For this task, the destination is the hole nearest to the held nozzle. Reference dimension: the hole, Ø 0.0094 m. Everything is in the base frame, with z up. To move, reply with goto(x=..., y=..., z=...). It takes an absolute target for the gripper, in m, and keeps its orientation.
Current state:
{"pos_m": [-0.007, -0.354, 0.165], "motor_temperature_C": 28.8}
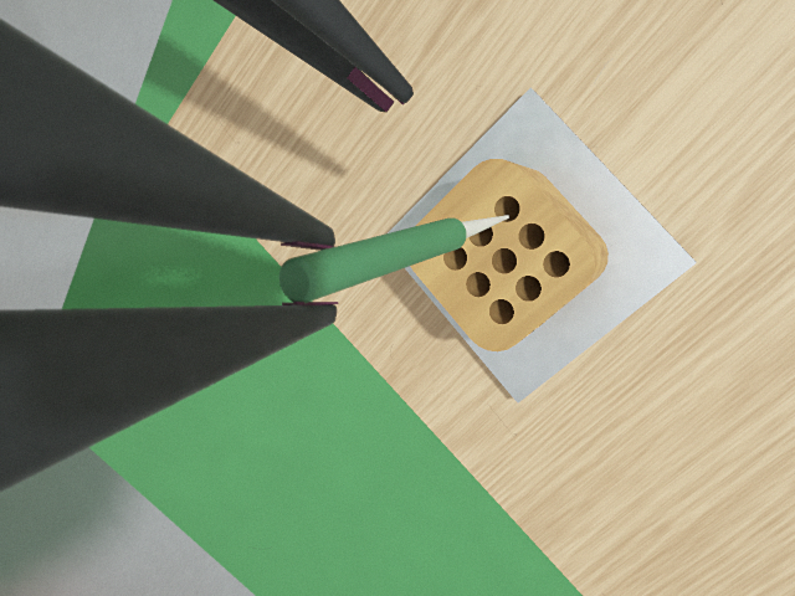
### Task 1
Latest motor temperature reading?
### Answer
28.8 C
